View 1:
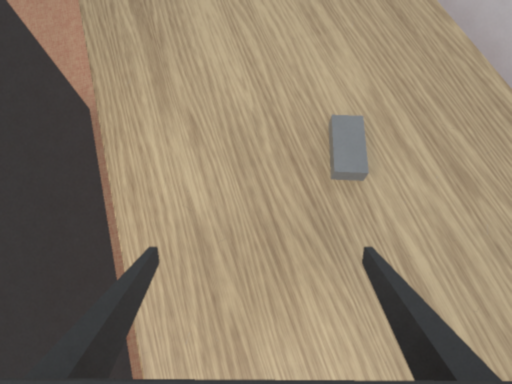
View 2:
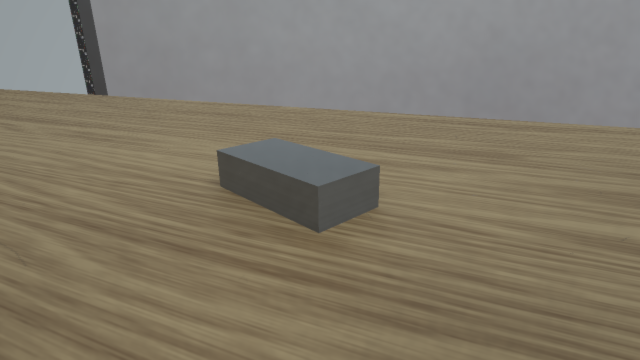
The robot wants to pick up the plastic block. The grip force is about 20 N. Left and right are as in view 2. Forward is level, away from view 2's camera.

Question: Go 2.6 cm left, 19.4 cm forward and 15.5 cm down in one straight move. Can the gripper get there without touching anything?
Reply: No.
